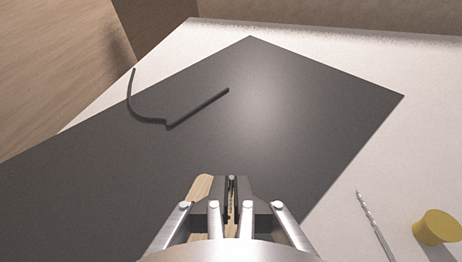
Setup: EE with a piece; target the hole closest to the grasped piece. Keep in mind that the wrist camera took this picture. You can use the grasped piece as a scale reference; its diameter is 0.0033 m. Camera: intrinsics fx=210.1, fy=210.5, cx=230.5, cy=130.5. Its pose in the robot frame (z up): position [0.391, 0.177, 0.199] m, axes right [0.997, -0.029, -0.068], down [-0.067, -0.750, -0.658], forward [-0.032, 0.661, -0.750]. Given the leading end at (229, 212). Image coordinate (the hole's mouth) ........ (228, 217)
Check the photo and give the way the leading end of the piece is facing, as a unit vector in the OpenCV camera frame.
[-0.02, 0.63, 0.77]
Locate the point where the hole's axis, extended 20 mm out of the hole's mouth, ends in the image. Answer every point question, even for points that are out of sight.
(228, 209)
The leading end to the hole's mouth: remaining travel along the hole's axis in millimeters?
Unclear from this far: probably 0 to 20 mm. A closer look would settle it.
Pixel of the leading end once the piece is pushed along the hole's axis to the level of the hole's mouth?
(229, 217)
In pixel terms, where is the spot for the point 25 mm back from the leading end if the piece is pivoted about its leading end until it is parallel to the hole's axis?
(229, 200)
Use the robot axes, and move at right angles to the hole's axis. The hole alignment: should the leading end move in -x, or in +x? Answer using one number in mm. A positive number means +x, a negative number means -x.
-1
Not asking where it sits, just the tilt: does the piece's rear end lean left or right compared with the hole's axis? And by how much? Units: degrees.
1.4 degrees right
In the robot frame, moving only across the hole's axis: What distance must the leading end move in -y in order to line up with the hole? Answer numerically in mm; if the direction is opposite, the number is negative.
0
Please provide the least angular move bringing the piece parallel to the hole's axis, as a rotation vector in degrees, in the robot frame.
[-1, -1, 0]
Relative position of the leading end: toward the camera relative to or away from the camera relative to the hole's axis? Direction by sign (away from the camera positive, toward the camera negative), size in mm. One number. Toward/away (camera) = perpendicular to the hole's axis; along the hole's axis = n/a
0
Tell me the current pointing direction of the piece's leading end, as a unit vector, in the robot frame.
[-0.09, 0.04, -1.00]
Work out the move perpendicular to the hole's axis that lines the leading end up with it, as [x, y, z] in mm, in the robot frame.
[-1.0, 0.3, 0.1]
